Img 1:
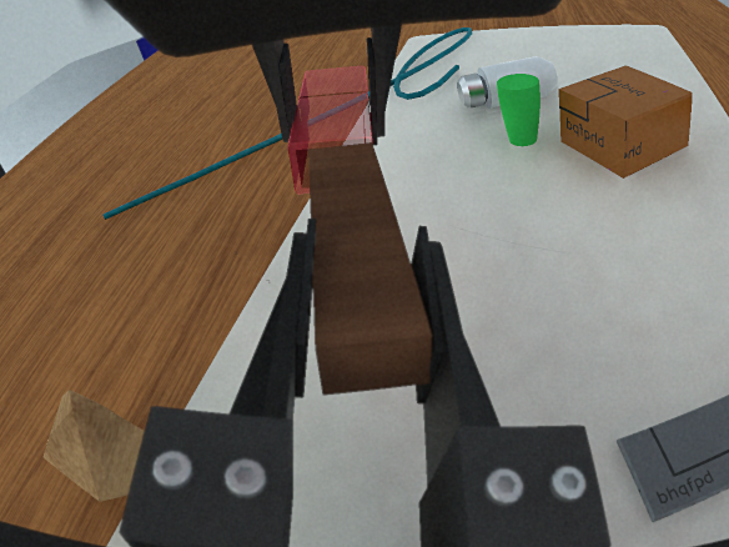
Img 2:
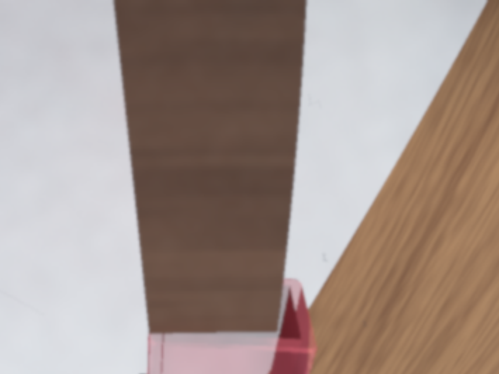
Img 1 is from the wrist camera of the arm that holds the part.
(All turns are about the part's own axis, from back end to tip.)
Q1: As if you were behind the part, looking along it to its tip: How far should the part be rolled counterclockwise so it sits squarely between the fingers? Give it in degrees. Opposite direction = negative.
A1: -9
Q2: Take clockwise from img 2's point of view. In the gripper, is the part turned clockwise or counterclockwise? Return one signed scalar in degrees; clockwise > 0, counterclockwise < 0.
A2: -9
